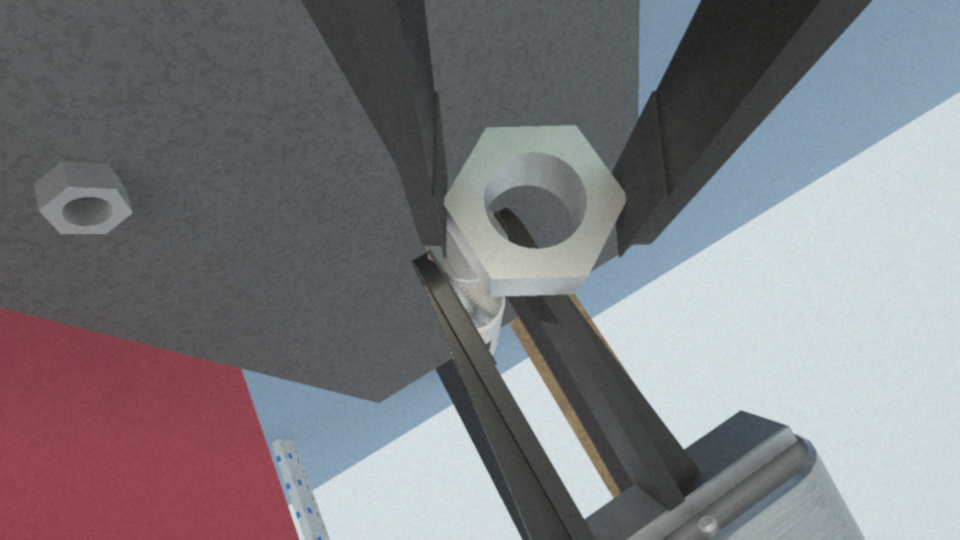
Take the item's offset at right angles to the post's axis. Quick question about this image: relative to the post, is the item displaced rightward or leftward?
It's displaced rightward.

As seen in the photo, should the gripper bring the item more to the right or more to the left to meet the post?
It should bring it more to the left.

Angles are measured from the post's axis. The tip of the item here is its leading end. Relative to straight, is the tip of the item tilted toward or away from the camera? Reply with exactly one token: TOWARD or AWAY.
AWAY

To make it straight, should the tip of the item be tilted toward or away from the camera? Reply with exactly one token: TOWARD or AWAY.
TOWARD

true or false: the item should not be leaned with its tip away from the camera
true

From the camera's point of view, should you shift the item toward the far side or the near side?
The near side

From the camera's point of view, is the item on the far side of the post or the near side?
The far side
